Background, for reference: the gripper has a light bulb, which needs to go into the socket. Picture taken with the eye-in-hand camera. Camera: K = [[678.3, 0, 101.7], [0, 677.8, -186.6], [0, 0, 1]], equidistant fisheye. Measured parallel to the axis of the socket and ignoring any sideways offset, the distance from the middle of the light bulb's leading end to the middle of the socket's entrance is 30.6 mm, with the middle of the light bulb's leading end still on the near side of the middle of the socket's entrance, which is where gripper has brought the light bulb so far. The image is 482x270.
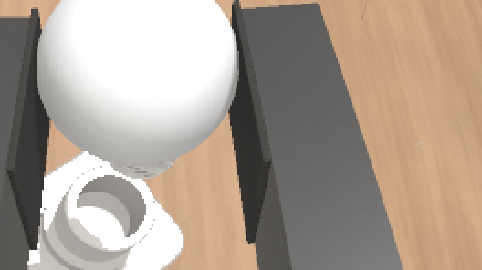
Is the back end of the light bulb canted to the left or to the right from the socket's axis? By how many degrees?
left, 16°
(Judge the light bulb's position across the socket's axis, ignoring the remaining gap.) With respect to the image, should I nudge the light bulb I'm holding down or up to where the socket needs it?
down
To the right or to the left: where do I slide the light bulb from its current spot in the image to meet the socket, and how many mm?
To the right, 2.6 mm
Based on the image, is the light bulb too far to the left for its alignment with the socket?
Yes
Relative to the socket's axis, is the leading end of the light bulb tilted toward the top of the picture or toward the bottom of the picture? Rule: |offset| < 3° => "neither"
neither
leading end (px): [141, 143]
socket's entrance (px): [111, 207]
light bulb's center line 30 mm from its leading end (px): [136, 50]
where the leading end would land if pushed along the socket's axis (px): [97, 195]
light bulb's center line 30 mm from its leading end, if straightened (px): [212, 53]
